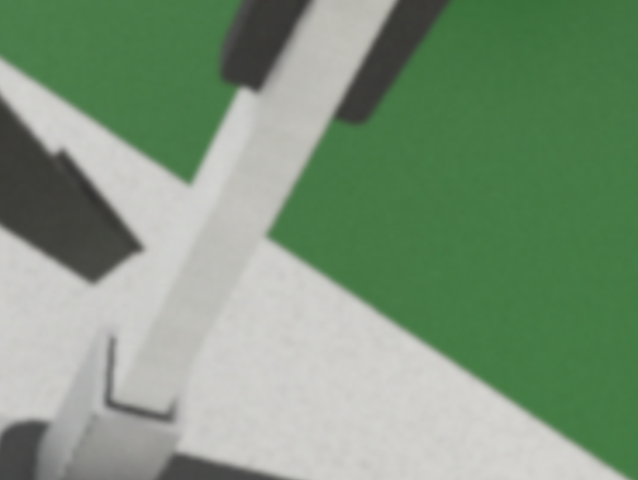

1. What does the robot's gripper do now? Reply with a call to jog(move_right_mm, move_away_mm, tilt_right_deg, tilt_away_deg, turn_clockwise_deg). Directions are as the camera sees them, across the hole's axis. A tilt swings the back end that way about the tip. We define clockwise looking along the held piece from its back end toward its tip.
jog(0.4, -0.2, 0, 0, 0)
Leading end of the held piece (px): x=141, y=374
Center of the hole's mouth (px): x=142, y=377
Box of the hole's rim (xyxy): [107, 334, 175, 421]
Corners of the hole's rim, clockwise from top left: x=112, y=334, x=175, y=350, x=172, y=421, x=107, y=405
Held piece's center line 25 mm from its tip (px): x=191, y=279
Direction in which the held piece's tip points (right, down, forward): [-0.44, 0.66, 0.60]
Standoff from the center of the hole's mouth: 0.0 cm
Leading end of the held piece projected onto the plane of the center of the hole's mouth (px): x=140, y=375
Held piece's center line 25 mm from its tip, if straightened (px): x=192, y=280
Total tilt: 0°
